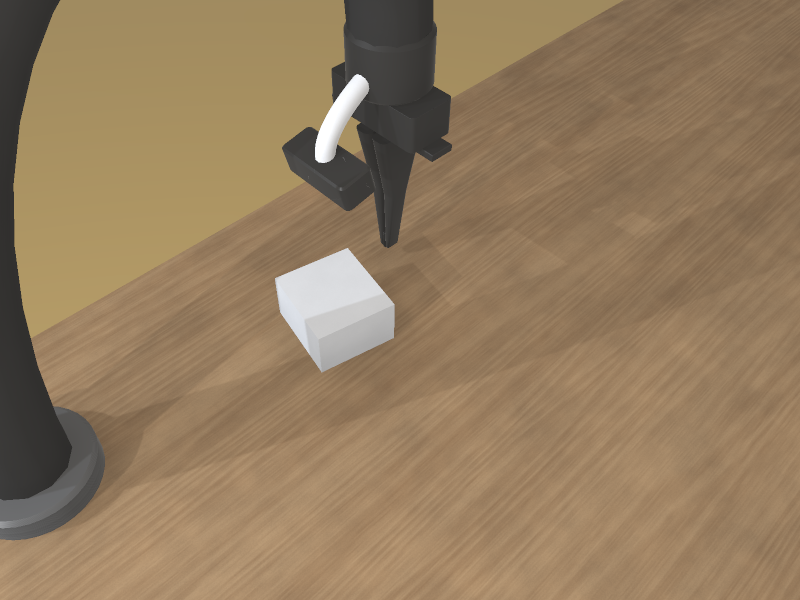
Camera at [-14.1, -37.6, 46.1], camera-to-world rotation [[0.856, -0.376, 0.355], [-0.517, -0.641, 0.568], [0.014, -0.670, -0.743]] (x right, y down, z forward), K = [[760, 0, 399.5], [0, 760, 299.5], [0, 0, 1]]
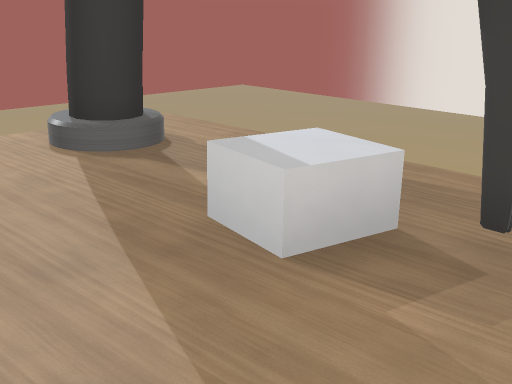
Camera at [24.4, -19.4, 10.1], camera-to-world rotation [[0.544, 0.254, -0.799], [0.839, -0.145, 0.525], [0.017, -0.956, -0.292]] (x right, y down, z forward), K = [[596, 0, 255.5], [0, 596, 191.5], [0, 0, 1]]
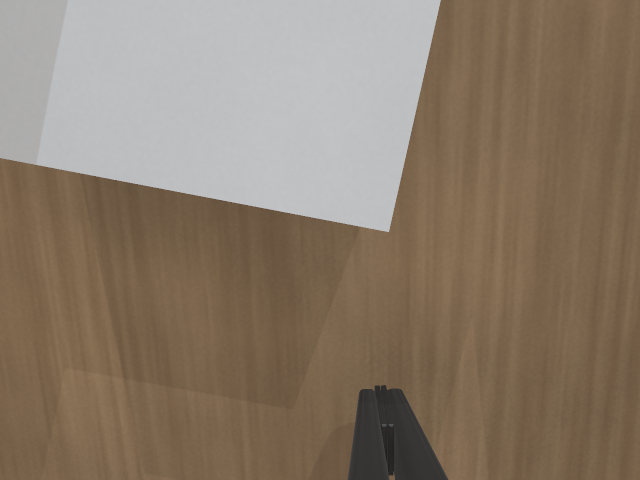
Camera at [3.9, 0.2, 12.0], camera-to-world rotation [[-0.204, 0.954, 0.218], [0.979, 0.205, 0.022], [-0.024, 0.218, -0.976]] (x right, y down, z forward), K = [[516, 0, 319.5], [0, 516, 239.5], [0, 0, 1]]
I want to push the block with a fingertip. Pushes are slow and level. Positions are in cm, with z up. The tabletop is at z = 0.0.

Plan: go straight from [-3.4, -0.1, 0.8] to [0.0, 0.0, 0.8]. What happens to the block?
It slides, and turns clockwise by about 15° (seen from above).
